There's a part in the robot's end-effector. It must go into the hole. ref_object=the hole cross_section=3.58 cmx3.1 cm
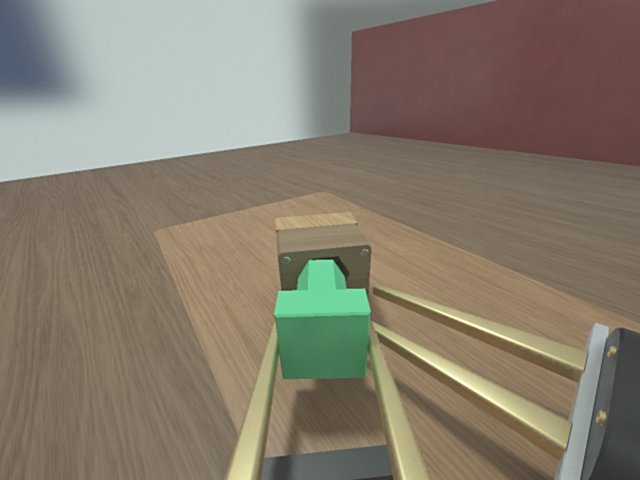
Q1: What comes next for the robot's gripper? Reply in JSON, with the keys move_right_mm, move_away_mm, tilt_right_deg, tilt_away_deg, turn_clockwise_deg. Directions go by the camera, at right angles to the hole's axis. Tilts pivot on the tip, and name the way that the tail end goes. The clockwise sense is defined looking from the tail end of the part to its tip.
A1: {"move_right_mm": 3.3, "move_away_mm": 2.7, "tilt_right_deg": 8, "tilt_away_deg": 2, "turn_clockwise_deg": 0}
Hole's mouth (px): (325, 276)
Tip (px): (321, 277)
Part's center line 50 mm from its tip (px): (322, 326)
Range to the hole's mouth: 21.5 cm
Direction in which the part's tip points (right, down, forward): [-0.01, -0.47, 0.88]
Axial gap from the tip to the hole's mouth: 3.6 mm
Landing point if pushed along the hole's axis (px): (320, 274)
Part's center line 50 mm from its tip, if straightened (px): (335, 326)
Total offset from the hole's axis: 4.3 mm
